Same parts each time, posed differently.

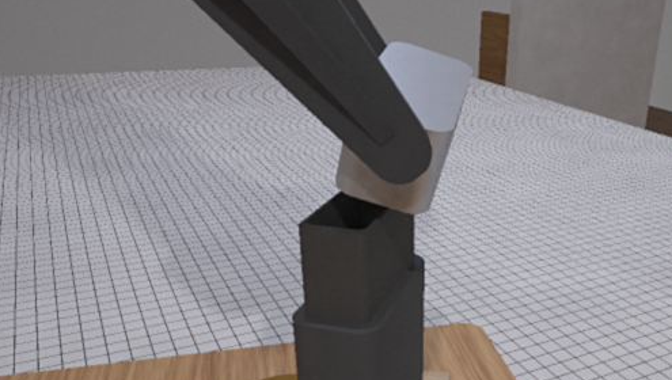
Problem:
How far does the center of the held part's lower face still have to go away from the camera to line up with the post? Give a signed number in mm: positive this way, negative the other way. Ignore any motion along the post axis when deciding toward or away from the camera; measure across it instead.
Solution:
-2.9
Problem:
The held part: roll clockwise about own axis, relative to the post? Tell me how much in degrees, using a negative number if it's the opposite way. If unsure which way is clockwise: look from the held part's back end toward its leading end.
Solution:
-7
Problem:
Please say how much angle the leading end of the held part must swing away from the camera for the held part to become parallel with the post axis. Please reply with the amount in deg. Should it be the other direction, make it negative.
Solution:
-12
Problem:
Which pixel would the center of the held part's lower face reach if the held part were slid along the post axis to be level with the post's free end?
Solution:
(399, 196)
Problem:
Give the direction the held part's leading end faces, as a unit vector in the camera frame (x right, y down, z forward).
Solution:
[-0.27, 0.76, 0.58]
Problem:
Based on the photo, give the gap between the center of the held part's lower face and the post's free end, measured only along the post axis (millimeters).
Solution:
7.7 mm

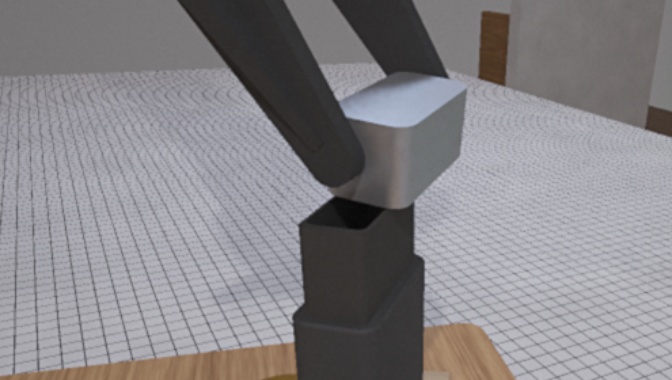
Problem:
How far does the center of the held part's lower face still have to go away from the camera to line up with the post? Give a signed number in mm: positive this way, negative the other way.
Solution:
-14.4
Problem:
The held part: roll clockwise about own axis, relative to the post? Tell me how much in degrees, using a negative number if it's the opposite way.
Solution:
5
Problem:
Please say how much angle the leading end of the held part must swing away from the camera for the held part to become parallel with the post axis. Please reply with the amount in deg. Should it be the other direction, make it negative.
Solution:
-6
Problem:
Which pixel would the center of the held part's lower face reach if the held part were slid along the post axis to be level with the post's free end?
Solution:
(399, 180)
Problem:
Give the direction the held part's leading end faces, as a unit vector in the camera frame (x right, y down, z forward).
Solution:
[-0.10, 0.85, 0.52]
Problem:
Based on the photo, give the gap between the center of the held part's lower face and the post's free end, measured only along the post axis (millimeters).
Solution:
2.0 mm

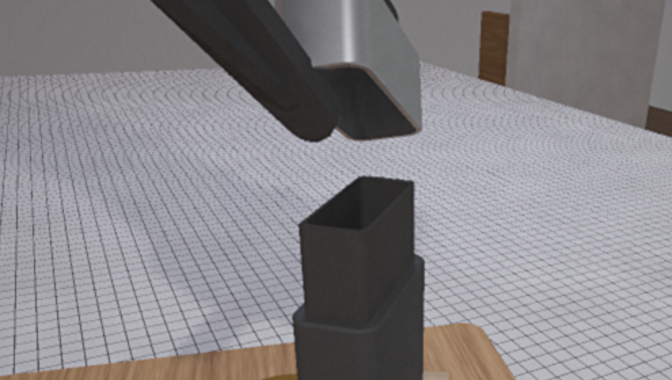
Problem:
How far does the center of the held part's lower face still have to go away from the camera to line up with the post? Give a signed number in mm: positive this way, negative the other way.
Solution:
-5.9
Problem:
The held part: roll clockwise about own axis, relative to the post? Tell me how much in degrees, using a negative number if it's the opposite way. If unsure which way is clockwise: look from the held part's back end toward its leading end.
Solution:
0
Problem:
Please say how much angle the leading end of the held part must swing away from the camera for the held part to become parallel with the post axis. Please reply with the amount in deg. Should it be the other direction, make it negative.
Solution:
33
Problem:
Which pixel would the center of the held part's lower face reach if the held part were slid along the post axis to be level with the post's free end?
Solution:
(359, 192)
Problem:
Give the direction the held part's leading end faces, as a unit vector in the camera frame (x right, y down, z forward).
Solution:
[0.05, 0.99, -0.11]
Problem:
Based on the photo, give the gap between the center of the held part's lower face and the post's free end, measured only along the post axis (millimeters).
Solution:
17.1 mm

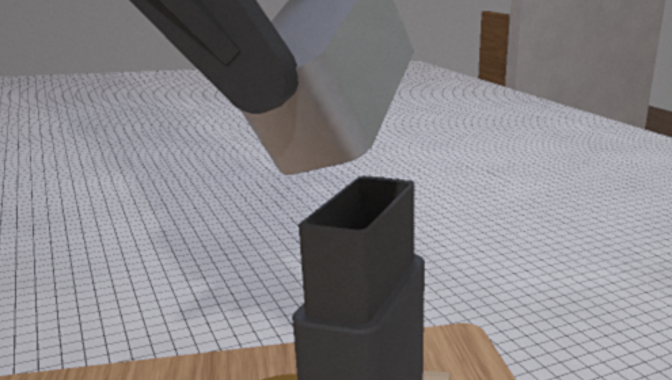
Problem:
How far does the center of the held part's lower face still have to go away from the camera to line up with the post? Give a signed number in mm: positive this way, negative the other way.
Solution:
5.7
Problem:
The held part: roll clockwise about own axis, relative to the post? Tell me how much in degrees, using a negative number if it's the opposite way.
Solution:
0
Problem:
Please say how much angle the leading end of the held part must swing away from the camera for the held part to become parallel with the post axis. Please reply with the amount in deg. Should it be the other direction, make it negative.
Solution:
-13
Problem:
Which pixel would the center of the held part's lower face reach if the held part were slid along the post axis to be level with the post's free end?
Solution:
(355, 211)
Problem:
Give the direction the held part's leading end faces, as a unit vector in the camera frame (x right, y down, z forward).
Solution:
[0.34, 0.69, 0.64]
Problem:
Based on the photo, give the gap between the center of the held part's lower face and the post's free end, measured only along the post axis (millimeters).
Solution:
19.9 mm

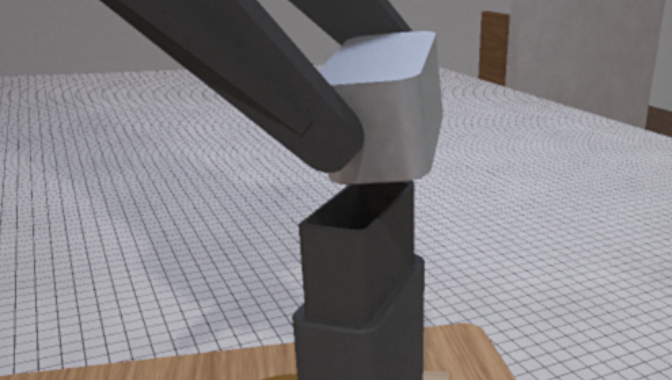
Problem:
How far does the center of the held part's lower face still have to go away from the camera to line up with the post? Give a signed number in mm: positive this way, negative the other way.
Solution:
1.9
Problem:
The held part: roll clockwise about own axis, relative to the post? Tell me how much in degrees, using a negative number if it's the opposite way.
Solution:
-10
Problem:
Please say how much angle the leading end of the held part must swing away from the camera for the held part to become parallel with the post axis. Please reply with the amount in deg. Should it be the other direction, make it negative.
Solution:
-4
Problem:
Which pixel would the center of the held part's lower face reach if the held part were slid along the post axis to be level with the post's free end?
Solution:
(392, 204)
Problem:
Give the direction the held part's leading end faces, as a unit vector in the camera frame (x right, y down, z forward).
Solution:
[0.08, 0.85, 0.52]
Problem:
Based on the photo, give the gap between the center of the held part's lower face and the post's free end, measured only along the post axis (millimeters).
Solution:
12.1 mm

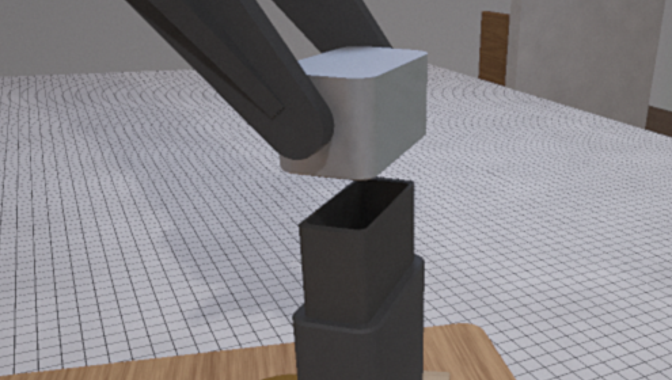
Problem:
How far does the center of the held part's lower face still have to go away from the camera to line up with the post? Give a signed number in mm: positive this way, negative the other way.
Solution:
0.0
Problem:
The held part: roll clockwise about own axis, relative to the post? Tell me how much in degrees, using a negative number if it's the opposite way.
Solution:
0
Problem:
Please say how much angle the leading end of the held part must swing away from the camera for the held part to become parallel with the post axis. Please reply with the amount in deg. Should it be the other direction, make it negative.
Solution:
0
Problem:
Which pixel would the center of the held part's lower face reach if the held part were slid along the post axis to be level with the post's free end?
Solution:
(362, 201)
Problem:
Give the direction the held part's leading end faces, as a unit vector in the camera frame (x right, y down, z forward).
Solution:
[-0.04, 0.89, 0.45]
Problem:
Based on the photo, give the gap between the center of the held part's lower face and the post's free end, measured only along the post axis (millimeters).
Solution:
10.5 mm

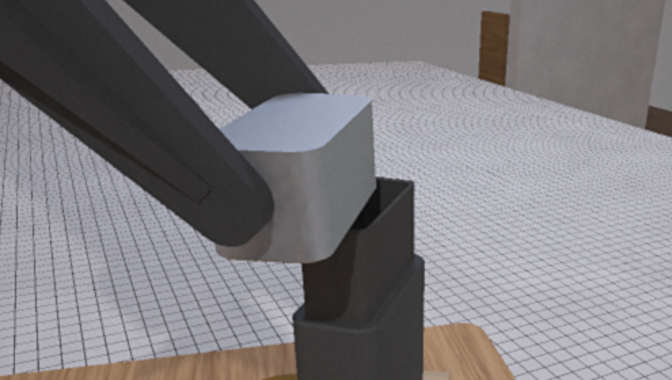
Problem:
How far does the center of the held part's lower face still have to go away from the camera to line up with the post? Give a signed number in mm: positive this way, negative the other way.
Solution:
18.2
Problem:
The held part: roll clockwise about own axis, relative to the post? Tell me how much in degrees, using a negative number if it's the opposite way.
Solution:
-7
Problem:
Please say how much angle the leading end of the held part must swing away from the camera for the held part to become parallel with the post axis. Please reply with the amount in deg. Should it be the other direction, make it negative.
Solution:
-1
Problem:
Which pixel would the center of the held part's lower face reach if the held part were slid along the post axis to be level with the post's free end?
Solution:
(307, 237)
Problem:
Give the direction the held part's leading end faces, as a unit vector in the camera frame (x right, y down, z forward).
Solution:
[-0.01, 0.89, 0.46]
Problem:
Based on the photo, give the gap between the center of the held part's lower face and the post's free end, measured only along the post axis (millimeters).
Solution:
4.0 mm

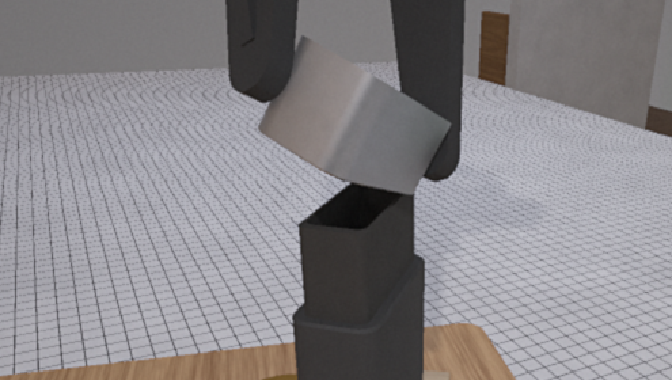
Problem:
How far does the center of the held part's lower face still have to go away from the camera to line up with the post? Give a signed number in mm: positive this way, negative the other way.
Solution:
6.5
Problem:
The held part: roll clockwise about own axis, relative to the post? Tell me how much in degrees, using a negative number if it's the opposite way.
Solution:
9
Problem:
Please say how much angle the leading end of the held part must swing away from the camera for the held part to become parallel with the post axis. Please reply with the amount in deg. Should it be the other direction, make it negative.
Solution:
9
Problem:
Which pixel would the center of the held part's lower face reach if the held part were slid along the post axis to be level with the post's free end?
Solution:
(345, 212)
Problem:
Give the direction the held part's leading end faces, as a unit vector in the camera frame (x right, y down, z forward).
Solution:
[-0.49, 0.85, 0.19]
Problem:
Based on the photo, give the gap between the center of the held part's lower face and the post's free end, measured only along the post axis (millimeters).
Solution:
9.2 mm
